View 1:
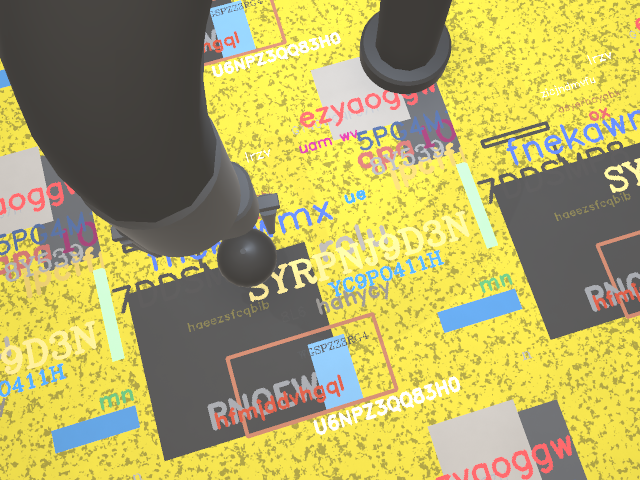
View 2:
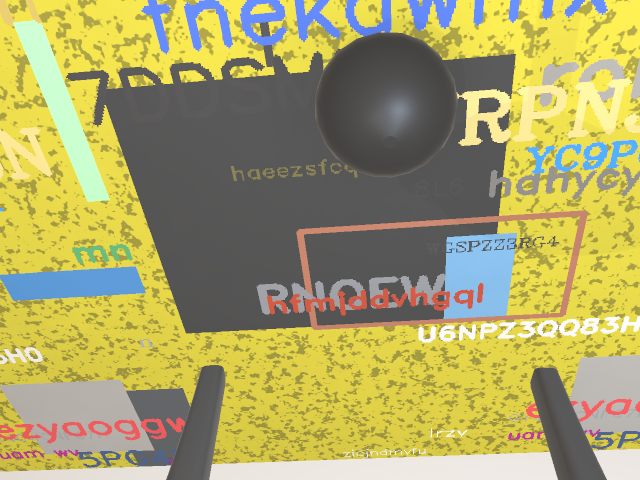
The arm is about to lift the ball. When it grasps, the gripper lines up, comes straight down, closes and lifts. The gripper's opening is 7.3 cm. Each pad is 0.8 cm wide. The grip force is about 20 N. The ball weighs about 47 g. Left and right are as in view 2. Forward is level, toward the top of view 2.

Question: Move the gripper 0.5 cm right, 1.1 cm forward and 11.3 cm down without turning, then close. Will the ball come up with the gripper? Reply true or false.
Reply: true

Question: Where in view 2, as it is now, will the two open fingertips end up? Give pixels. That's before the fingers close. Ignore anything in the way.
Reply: (279, 111) and (477, 111)

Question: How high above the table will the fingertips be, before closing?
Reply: 3.2 cm

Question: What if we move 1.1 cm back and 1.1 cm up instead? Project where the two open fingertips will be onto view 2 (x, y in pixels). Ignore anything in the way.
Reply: (222, 441) and (532, 444)

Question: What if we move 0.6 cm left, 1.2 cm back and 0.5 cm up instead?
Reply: (203, 420) and (501, 423)

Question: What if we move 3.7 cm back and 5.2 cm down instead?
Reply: (256, 321) and (470, 322)

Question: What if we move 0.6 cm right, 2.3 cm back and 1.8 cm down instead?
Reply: (263, 373) and (520, 375)

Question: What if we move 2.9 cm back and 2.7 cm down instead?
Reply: (247, 363) and (489, 365)

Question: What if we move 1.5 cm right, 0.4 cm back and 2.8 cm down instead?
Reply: (293, 304) and (557, 305)
